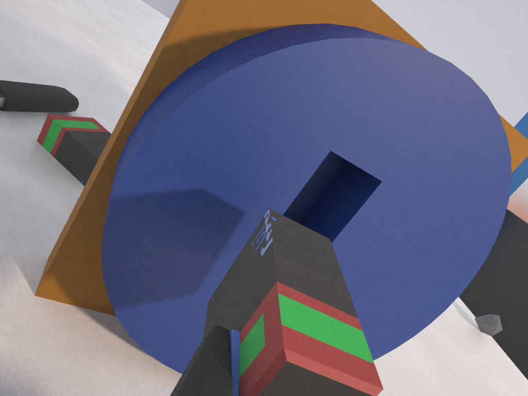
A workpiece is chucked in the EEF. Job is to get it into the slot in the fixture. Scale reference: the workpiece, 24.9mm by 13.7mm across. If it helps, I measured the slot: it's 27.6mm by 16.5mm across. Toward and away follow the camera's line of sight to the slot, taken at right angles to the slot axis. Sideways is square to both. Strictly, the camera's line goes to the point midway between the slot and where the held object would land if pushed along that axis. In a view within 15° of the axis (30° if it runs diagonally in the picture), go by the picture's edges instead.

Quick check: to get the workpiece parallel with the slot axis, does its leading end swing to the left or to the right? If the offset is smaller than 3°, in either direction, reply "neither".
Left

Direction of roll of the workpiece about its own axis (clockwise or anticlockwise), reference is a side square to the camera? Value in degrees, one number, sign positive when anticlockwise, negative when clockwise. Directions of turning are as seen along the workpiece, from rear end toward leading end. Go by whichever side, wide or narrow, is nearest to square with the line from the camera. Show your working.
Across its leading end, its midline runs from x=240, y=256 to x=292, y=280
Square to the camera, that would run from x=236, y=271 to x=296, y=266
So it's rolled about 34° clockwise
So: -34

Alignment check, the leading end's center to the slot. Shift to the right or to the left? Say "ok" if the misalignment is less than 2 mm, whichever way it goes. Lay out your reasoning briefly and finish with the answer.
Leading end at x=266, y=269, slot at x=320, y=213
Gap along the axis ≈ 13.0 mm
Pushed straight in, it lands at x=253, y=231
Its miss has a component of 68.1 px to the left
Scale that way ≈ 4.31 px/mm
Offset = 68.1 / 4.31 = 15.8 mm
So: Right

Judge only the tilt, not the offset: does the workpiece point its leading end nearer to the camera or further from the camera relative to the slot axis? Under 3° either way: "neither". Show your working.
Leading end at x=266, y=269
20 mm back along its center line: x=272, y=344
If it were straight, that would be at x=295, y=351
The difference has a component of 13.6 px nearer to the camera
At about 3.99 px/mm, that's 13.6 / 3.99 = 3.4 mm
Its rear end leans asin(3.4 / 20) = 10° that way, so its leading end points further from the camera
So: Further

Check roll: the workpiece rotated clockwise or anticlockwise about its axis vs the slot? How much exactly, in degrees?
Anticlockwise, 3°

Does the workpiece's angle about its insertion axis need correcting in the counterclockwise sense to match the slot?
No.
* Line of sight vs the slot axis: 40°
